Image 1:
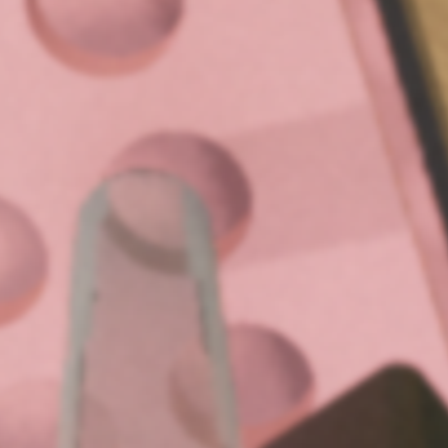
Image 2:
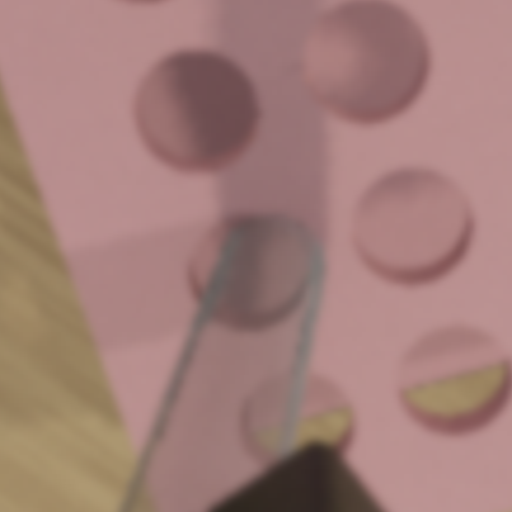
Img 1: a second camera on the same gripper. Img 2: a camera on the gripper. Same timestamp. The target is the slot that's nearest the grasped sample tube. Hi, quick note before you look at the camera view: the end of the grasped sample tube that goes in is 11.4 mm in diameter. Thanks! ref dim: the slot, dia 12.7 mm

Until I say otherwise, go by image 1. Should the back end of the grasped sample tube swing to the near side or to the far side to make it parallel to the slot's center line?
far side
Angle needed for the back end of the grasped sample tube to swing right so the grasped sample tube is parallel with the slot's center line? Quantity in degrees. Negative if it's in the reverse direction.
-4.8
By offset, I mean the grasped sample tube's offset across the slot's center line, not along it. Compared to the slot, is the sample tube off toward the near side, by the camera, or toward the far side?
Toward the far side, 2.3 mm.
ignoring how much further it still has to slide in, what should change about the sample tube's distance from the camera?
make it closer
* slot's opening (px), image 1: (176, 203)
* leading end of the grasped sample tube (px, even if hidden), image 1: (143, 232)
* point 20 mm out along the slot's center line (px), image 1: (156, 297)
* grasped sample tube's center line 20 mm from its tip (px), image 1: (145, 319)
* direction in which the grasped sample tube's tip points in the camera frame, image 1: [-0.12, -0.33, 0.94]
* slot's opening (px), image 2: (248, 274)
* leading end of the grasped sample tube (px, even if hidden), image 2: (273, 264)
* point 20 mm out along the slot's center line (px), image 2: (244, 342)
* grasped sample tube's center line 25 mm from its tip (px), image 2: (244, 362)
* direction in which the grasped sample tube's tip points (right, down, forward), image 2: [0.08, -0.40, 0.91]
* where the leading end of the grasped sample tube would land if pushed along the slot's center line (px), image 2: (273, 258)
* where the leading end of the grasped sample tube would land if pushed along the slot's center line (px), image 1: (145, 223)
